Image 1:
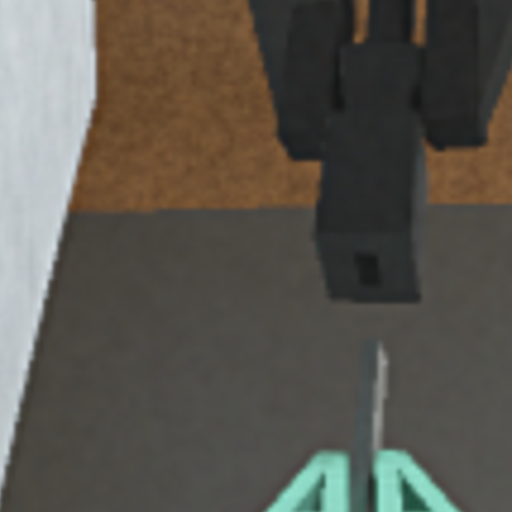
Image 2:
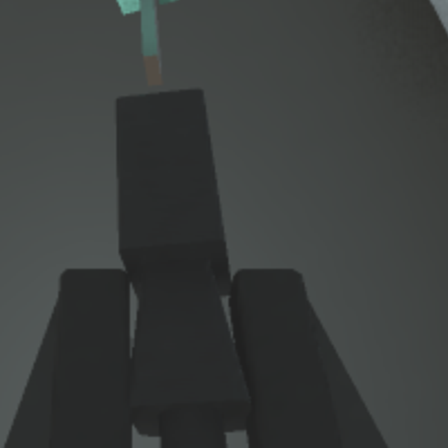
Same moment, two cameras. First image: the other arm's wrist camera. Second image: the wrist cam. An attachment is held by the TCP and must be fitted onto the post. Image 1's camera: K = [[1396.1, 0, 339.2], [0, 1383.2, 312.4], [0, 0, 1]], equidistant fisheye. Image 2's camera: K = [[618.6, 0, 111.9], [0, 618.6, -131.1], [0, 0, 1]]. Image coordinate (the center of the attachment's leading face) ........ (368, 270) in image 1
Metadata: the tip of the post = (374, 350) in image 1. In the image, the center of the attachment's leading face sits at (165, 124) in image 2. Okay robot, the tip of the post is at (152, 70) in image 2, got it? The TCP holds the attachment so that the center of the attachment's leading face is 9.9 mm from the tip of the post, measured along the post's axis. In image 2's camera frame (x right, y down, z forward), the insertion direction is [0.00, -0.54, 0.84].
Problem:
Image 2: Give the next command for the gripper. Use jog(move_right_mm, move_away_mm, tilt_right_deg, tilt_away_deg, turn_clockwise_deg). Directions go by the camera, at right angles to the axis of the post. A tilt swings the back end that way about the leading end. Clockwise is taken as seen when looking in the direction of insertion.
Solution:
jog(-1.2, 1.2, 0, -5, 1)
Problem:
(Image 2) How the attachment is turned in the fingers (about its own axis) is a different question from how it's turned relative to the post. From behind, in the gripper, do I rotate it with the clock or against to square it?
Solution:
with
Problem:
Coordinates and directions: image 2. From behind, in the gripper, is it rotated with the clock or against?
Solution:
against
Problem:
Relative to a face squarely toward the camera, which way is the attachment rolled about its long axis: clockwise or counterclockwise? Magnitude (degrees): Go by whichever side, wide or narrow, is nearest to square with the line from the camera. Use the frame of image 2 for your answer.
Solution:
Counterclockwise, 4°
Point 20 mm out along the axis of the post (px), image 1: (385, 201)
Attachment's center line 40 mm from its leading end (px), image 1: (391, 18)
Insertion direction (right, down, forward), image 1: [-0.08, 0.91, -0.41]
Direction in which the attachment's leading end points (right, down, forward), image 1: [-0.09, 0.87, -0.49]
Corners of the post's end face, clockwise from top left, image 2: (142, 56), (157, 54), (162, 84), (148, 85)
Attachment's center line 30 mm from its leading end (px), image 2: (191, 415)
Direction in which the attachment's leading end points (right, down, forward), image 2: [-0.02, -0.61, 0.79]
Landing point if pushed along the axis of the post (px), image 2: (160, 65)
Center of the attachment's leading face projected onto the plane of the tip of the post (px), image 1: (362, 346)
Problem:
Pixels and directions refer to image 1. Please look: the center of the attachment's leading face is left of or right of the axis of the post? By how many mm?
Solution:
Left, 1 mm
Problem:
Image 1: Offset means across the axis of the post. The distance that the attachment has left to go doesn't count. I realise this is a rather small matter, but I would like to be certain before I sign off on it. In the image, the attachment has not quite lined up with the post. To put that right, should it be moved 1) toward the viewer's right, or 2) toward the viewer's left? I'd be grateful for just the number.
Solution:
1
